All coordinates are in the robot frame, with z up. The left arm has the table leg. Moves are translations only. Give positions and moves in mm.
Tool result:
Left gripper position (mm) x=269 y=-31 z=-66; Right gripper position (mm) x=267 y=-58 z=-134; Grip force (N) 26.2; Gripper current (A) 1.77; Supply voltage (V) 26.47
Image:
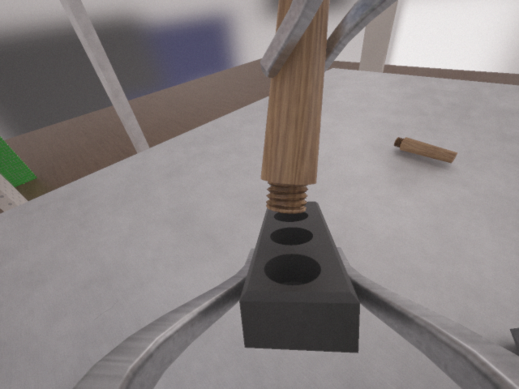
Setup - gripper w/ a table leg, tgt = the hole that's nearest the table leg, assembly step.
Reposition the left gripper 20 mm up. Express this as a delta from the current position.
x=0 y=0 z=20
